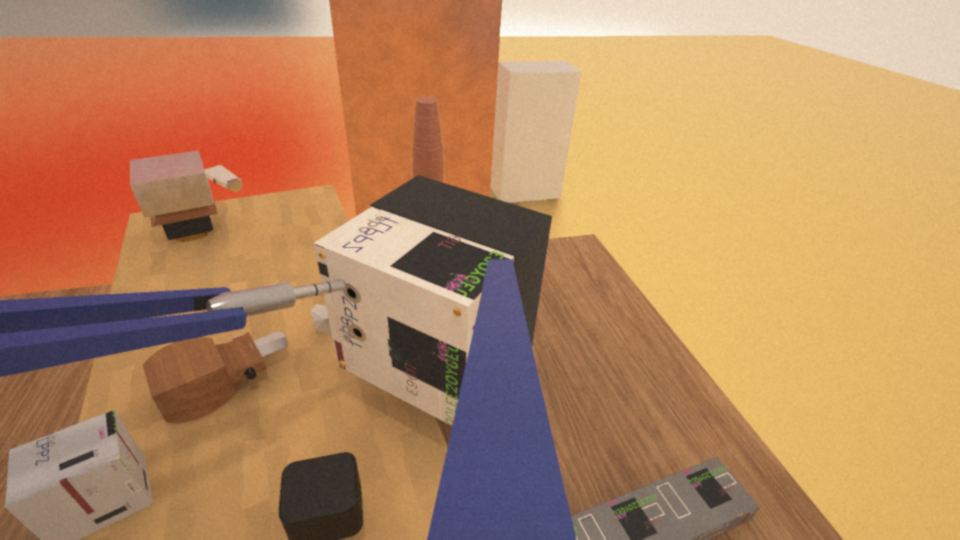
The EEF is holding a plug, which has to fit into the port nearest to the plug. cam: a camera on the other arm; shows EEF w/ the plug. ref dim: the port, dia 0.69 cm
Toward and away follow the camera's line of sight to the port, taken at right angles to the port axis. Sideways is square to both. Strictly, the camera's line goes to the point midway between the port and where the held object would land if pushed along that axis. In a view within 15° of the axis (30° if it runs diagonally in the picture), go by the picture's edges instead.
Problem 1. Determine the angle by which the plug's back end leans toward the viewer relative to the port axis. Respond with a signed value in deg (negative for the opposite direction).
-1
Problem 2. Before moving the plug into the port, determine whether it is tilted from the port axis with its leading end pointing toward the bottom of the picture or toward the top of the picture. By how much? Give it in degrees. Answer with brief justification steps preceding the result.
Leading end at (343, 284)
50 mm back along its center line: (248, 302)
If it were straight, that would be at (269, 340)
The difference has a component of 43.2 px toward the top of the picture
At about 2.17 px/mm, that's 43.2 / 2.17 = 19.9 mm
Its back end leans asin(19.9 / 50) = 23° that way, so its leading end points toward the bottom of the picture
Answer: Down, 23°
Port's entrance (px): (351, 293)
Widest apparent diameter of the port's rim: 13 px
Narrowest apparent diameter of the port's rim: 7 px
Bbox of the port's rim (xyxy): [346, 288, 356, 298]
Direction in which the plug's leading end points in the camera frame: [0.70, -0.15, 0.70]
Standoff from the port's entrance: 1.0 mm
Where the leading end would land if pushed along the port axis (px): (344, 283)
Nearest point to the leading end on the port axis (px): (350, 294)
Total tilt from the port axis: 24°
